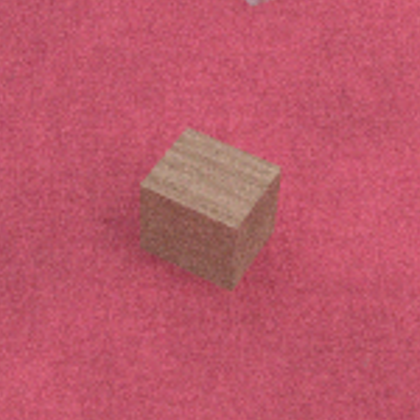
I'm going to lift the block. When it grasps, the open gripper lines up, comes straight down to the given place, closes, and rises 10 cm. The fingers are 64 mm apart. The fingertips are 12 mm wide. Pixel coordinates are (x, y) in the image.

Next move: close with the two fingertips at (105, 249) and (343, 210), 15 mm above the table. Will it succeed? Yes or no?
No
